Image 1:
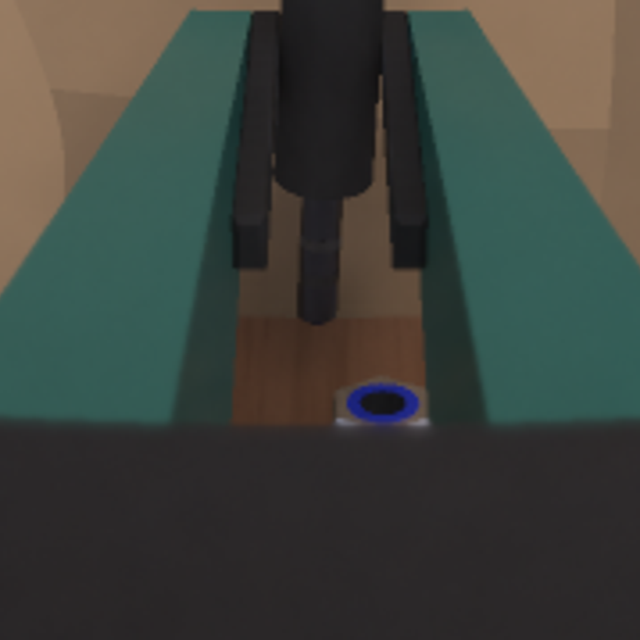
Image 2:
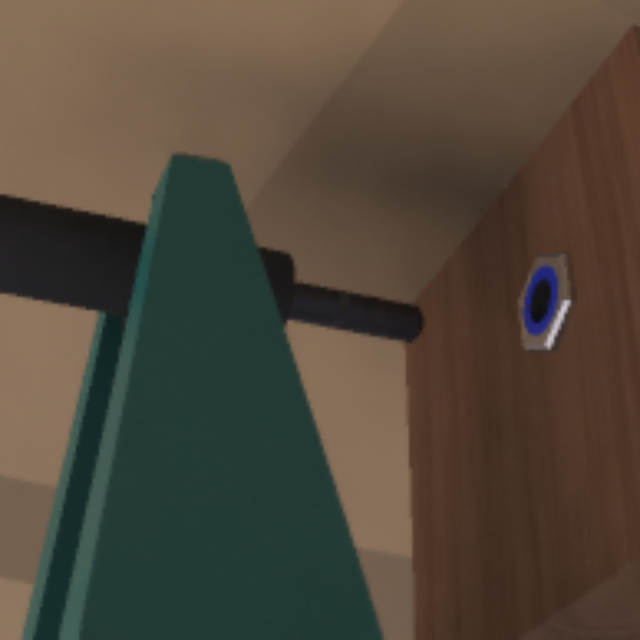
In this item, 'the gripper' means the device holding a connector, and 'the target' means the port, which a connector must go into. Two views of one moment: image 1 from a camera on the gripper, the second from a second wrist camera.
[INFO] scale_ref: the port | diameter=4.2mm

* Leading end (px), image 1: [316, 317]
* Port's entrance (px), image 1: [383, 403]
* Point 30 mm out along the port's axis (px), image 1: [387, 101]
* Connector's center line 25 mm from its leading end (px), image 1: [329, 56]
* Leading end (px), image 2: [417, 325]
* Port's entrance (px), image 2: [540, 300]
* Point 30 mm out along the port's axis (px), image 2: [230, 237]
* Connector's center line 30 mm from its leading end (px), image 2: [104, 263]
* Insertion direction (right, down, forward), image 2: [0.97, 0.19, 0.17]
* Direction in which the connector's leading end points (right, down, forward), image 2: [0.96, 0.19, 0.22]
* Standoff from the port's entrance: 9.9 mm
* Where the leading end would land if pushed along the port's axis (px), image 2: [512, 343]
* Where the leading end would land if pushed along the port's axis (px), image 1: [316, 410]
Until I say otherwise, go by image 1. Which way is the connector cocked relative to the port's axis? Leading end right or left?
Left
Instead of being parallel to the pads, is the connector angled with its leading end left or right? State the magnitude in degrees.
Left, 3°
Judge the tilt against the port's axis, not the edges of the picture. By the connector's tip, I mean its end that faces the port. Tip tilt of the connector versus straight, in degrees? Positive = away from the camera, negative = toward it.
+2°
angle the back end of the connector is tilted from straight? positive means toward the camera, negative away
+2°
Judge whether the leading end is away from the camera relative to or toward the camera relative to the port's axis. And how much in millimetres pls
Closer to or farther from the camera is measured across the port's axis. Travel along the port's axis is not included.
Toward, 1.3 mm
